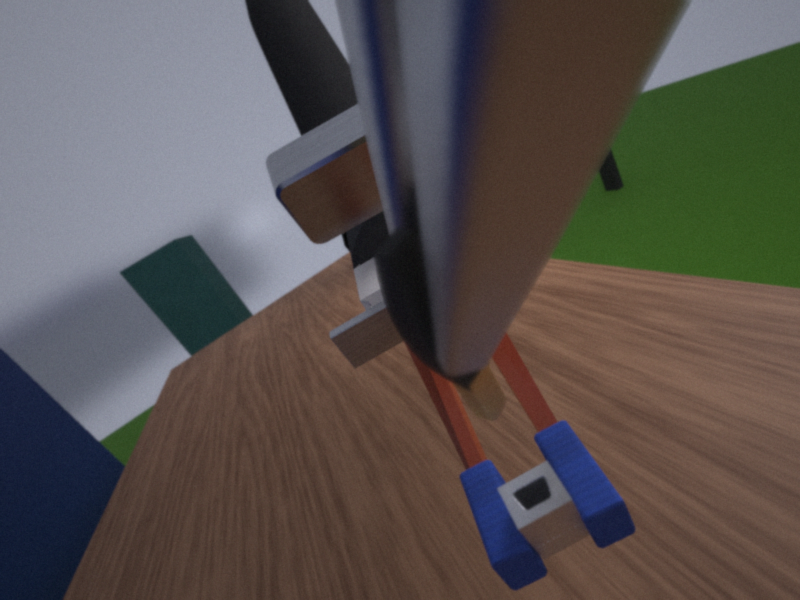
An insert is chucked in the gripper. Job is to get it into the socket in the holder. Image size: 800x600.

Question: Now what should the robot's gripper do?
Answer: Roll the insert 29.7° clockwise, as seen from its rear end. Move the insert 1.4 mm right and 10.8 mm down in the image. Then slide it straight in.
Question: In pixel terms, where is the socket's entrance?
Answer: (533, 493)
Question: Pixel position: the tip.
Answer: (496, 412)
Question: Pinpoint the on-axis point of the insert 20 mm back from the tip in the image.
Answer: (462, 357)
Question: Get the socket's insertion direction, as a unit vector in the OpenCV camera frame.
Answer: [0.43, 0.64, 0.64]
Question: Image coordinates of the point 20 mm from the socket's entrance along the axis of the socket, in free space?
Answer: (506, 453)
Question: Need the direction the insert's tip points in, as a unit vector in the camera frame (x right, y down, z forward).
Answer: [0.43, 0.63, 0.65]
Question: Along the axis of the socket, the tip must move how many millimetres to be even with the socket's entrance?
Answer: 15.2 mm
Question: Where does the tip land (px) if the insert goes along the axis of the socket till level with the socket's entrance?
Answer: (515, 444)
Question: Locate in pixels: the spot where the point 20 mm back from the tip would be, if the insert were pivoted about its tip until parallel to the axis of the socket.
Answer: (462, 356)
